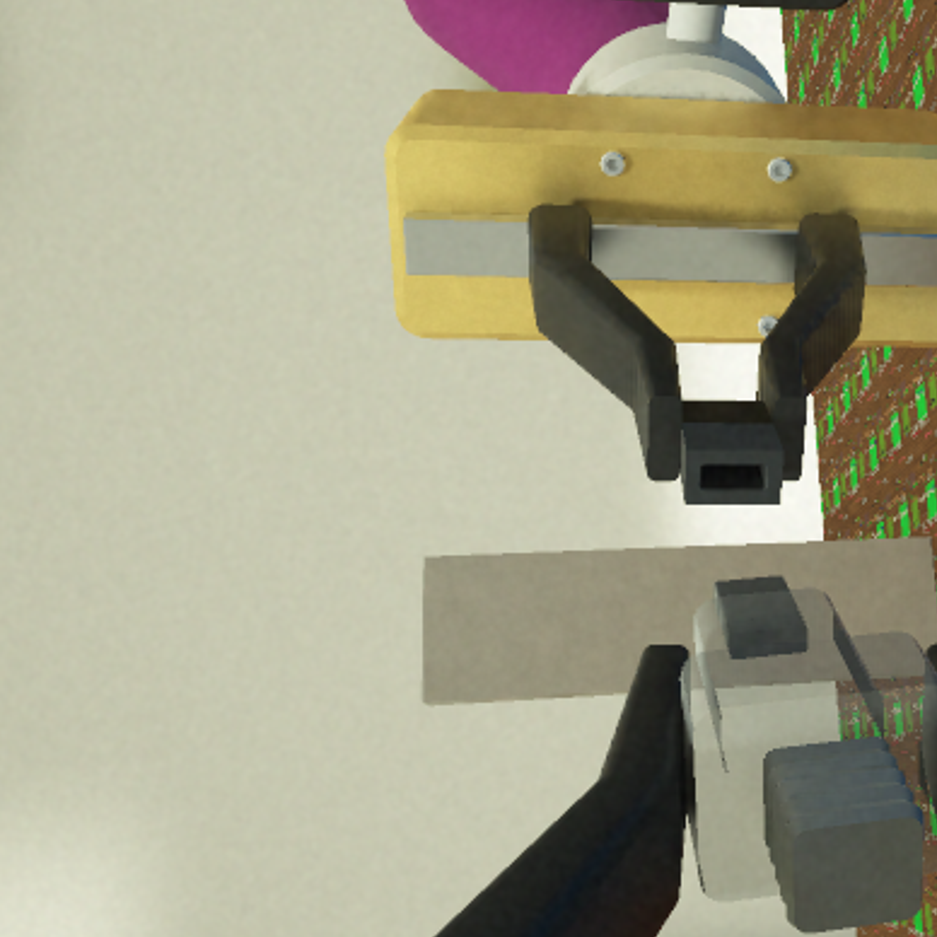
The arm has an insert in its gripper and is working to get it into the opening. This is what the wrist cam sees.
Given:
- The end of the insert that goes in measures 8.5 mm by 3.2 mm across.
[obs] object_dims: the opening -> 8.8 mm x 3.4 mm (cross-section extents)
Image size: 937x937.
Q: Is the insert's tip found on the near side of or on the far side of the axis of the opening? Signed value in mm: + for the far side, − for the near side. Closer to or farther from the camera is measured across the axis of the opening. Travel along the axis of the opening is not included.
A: 6.1
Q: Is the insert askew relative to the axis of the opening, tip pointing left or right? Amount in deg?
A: left, 3°
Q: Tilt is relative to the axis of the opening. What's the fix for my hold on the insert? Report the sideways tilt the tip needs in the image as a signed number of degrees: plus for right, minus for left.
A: 3°
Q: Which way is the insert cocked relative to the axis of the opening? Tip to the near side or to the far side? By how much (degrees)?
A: 0°
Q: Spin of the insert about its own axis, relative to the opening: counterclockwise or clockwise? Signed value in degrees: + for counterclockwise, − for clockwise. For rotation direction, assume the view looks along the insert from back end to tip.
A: 4
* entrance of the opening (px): [734, 477]
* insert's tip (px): [748, 589]
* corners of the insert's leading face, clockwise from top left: [714, 581], [782, 575], [782, 598], [715, 604]
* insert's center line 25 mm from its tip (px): [787, 691]
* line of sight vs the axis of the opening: 21°
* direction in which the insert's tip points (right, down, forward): [-0.18, -0.27, 0.95]
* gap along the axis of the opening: 22.0 mm
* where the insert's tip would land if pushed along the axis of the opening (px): [732, 520]
